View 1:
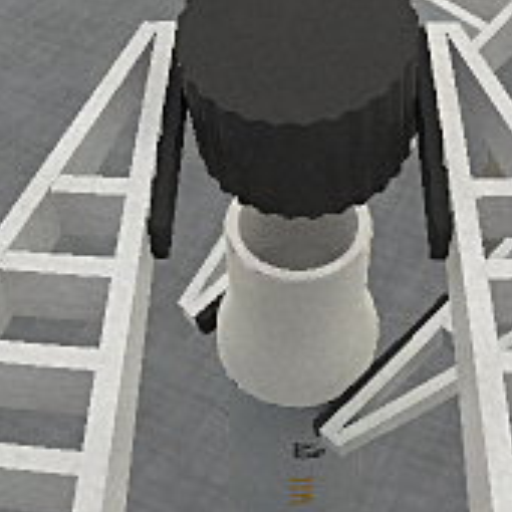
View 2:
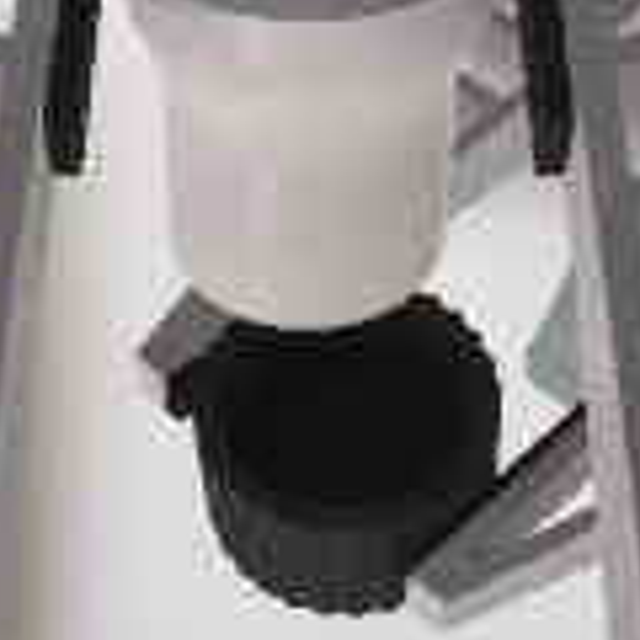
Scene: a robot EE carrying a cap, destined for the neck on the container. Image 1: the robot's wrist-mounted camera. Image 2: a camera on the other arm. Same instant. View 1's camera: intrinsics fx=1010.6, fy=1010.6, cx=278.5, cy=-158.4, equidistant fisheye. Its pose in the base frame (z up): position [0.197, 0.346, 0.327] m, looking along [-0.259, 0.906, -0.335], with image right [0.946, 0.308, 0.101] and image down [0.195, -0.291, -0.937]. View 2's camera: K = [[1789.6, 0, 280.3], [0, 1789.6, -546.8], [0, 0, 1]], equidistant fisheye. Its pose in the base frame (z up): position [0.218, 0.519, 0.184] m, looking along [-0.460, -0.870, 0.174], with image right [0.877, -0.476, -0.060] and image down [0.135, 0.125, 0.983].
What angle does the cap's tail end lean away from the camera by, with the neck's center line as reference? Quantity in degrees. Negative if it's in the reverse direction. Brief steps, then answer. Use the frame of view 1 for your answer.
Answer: If it were straight, the cap would be seen about 43° from end-on
It's seen about 36° from end-on
Its tail end leans 43 - 36 = 7° toward the camera, so its leading end points away from the camera
Answer: -7

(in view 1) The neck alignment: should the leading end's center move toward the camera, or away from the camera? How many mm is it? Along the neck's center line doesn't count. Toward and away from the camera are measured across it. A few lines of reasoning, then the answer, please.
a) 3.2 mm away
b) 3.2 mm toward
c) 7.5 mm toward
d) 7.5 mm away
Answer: View 1: leading end at (305, 126), neck at (298, 222)
View 2: leading end at (346, 398), neck at (307, 230)
Let g be the gap along the axis, d the offset away from view 1's camera, and s the offset to the right in view 1
s ≈ 0.7 mm
In view 1 it looks 9.6 mm out along the axis: 0.61 g + 0.79 d = 9.6
In view 2 it looks 2.8 mm across the axis (right is positive): -0.71 d + 0.71 s = 2.8
Solving: g = 19.9 mm, d = -3.2 mm
Answer: a

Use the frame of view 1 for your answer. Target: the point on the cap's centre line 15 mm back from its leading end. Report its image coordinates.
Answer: (295, 27)

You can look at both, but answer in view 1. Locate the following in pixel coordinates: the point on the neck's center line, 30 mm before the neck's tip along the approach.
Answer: (299, 30)

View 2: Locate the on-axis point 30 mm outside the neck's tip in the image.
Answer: (306, 497)

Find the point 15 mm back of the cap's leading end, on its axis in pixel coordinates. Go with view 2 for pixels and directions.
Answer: (350, 492)

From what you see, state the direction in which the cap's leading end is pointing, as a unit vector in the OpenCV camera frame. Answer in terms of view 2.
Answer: [-0.05, -0.87, -0.49]

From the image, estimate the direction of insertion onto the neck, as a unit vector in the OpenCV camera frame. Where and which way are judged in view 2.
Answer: [-0.01, -0.93, -0.38]

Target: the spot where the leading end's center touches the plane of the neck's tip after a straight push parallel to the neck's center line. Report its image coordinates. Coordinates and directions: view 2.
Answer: (352, 209)

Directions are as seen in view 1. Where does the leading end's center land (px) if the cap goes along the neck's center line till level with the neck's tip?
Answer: (303, 244)

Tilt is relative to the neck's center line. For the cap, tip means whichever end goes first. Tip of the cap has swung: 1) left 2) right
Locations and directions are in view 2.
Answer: 1

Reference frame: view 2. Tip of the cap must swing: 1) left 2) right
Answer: 2

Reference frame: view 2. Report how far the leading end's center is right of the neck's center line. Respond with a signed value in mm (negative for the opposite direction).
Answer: 2.7

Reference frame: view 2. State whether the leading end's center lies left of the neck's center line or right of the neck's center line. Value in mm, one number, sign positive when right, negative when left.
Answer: 2.7
